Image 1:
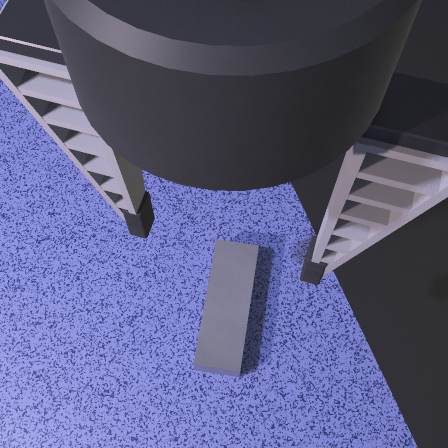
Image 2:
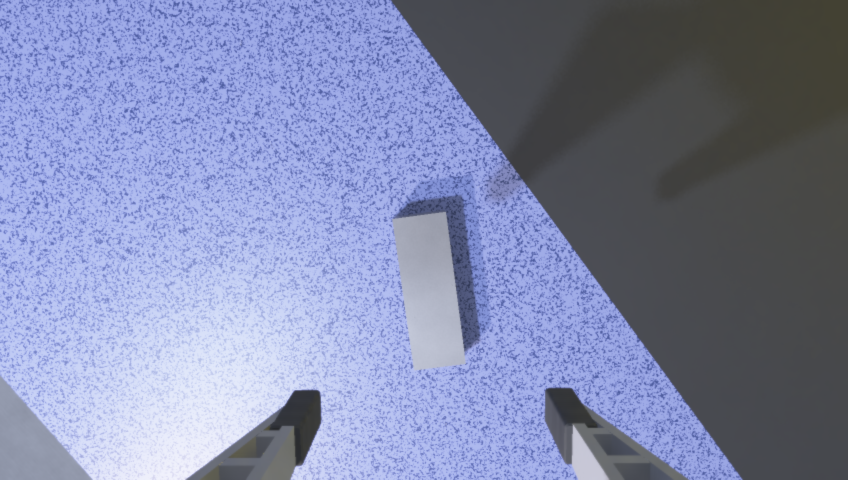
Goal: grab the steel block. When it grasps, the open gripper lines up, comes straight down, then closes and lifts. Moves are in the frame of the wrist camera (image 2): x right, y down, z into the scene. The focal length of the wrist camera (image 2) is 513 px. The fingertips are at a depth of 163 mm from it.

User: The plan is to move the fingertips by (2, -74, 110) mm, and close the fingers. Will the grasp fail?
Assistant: Yes.
